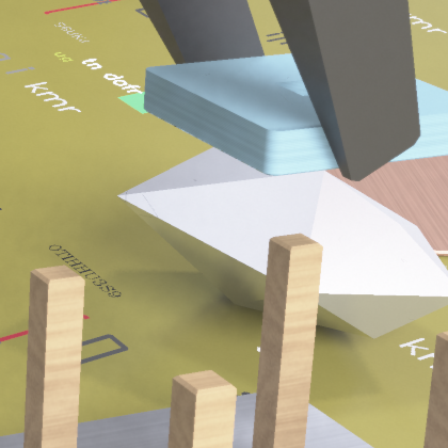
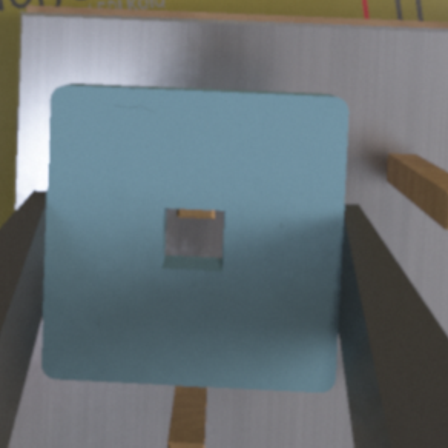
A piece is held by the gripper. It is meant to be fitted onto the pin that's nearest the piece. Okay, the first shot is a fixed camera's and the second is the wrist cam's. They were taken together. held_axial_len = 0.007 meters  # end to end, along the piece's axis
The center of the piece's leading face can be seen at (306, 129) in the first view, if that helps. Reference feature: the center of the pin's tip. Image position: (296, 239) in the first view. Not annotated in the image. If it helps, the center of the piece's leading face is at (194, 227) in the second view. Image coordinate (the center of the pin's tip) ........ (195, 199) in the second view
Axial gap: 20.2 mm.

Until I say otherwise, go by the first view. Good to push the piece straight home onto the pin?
Yes. It's lined up and straight, so guide it straight on.
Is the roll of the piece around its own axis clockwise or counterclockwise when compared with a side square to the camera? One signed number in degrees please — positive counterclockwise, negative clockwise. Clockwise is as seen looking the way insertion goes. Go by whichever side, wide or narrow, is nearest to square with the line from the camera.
35.3
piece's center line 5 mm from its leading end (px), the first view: (308, 100)
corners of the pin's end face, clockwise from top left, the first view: (273, 236), (300, 233), (319, 243), (291, 246)
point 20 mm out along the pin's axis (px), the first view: (306, 129)
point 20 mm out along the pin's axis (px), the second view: (191, 225)
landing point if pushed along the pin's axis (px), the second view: (198, 202)
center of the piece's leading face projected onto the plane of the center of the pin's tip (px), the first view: (296, 241)
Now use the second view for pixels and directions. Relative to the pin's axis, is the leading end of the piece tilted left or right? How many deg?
0.3° left
